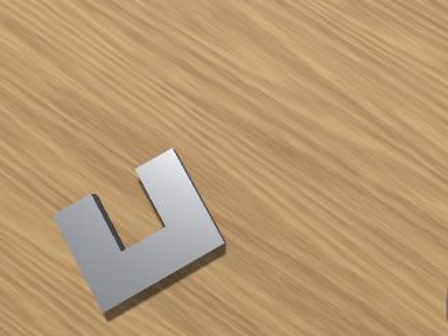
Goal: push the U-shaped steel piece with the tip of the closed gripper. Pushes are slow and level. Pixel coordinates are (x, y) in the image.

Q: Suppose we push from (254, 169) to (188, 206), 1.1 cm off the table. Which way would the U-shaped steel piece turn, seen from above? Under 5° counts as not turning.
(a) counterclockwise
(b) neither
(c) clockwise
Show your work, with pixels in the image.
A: In the image, it goes mostly left.
The center of mass is at (143, 234).
The push's line passes through the center of mass.
Pushing left, through the center of mass, slides it with almost no turn.
Answer: b
